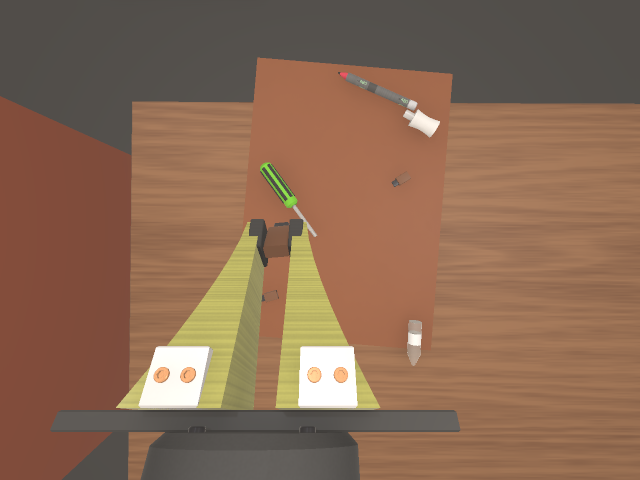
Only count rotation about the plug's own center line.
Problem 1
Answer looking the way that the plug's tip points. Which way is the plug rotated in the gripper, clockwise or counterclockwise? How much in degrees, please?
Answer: counterclockwise, 6°

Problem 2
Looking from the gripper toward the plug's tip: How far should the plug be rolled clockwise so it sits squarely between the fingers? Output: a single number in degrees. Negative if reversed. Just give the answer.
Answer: 6
